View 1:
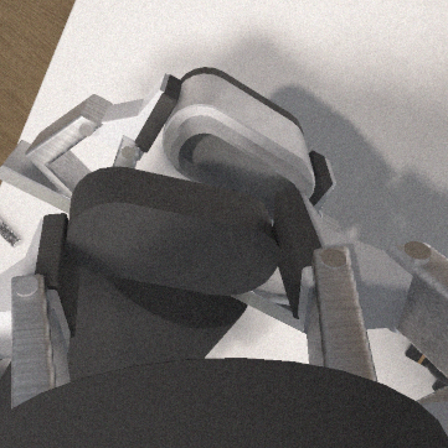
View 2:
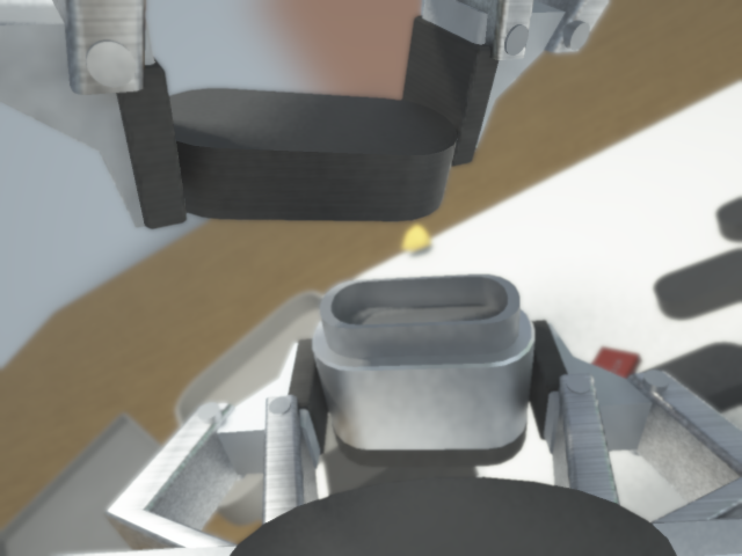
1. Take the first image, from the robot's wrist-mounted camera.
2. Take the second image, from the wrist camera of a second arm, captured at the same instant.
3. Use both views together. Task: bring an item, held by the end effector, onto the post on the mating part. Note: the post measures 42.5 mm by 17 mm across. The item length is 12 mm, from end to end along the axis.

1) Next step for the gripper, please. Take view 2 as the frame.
Tilt the item's rear end 13° left and 6° away from the camera, pivoting on its leading end. Roll it 13° clockwise, as seen from its rear end. Move the item 17.5 mm right and 1.0 mm away from the camera. Then slide it straight on.

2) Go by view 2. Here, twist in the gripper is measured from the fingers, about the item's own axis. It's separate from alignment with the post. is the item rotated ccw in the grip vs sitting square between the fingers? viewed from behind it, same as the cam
no
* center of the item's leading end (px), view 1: (170, 214)
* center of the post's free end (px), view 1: (238, 177)
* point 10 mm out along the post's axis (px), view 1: (238, 195)
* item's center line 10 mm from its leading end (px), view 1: (173, 245)
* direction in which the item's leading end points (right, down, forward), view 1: [0.00, -0.60, 0.80]
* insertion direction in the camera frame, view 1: [0.17, -0.46, 0.87]
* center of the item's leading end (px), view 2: (309, 185)
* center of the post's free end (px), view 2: (417, 299)
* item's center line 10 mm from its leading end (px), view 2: (311, 132)
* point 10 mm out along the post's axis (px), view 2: (414, 260)
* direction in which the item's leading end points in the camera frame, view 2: [-0.12, 0.76, 0.64]
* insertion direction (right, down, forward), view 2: [0.11, 0.81, 0.58]
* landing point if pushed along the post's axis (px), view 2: (336, 314)
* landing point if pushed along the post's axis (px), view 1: (180, 157)

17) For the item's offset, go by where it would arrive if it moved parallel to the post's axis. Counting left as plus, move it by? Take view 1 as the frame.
-16.7 mm

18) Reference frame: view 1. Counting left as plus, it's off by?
16.7 mm
